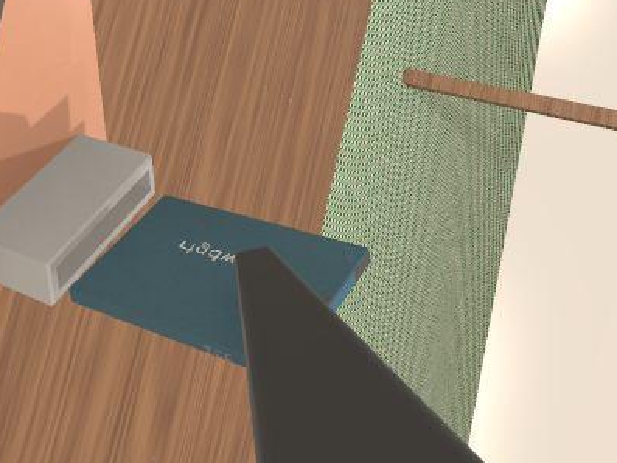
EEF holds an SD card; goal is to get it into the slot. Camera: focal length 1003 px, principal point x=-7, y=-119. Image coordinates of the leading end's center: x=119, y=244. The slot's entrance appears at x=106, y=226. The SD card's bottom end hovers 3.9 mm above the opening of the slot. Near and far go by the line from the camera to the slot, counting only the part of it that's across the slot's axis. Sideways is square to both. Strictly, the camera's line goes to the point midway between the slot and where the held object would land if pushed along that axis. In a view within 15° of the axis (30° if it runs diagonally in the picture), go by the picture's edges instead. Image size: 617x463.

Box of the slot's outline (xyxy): [56, 169, 150, 290]
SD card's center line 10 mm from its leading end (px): x=178, y=263
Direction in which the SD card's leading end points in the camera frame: [-0.72, 0.00, 0.70]
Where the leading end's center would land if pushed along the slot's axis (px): x=96, y=236

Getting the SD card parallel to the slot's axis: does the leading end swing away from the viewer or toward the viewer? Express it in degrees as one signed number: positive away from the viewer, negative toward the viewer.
-7

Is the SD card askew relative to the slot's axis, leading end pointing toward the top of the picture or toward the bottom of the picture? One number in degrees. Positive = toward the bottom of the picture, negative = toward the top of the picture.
2

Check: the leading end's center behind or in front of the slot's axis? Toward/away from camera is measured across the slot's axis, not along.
In front

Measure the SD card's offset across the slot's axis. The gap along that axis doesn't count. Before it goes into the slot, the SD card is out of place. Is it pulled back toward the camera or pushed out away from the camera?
Pulled back
